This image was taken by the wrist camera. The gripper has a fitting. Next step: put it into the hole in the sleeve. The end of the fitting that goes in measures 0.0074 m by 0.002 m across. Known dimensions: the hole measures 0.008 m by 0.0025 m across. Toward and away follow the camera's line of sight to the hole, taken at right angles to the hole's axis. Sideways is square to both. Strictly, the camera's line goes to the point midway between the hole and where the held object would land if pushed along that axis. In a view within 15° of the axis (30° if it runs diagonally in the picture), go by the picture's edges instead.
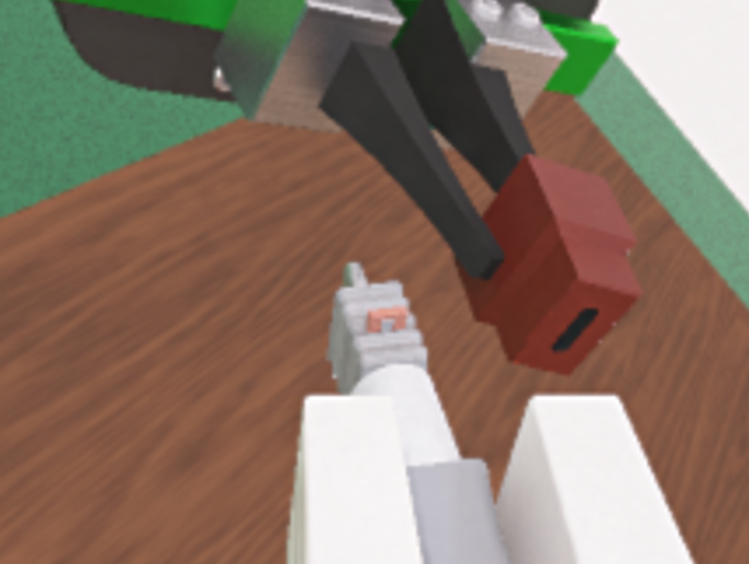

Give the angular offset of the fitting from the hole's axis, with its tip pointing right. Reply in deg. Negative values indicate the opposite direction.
-3

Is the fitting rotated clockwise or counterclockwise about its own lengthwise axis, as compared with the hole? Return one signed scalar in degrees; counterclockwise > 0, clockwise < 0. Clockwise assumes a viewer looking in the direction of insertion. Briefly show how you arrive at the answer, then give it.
Across its tip, its midline runs from (341, 285) to (358, 283)
Matched to the hole, that would run from (342, 283) to (357, 286)
So it's rolled about 22° counterclockwise
=> 22

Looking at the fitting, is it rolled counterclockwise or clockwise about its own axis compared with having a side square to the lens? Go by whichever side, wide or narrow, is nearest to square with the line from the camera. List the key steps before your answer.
Across its tip, its midline runs from (341, 285) to (358, 283)
Square to the camera, that would run from (341, 287) to (357, 281)
So it's rolled about 20° clockwise
=> clockwise

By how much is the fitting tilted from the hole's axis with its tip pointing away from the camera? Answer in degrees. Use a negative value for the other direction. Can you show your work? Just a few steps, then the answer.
If it were straight, the fitting would be seen about 43° from end-on
It's seen about 46° from end-on
Its back end leans 46 - 43 = 3° away from the camera, so its tip points towards the camera
=> -3

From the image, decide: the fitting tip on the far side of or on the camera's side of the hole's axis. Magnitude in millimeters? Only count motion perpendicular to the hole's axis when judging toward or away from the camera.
camera's side, 21.2 mm

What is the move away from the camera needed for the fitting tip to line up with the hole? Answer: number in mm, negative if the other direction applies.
21.2
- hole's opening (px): (574, 330)
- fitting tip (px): (349, 284)
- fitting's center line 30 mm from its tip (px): (421, 486)
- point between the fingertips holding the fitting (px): (441, 476)
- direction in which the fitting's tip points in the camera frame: [-0.15, -0.79, 0.60]

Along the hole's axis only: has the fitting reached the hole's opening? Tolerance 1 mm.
yes
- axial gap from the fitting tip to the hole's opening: 0.3 mm
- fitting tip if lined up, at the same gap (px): (575, 332)
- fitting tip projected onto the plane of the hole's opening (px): (349, 282)
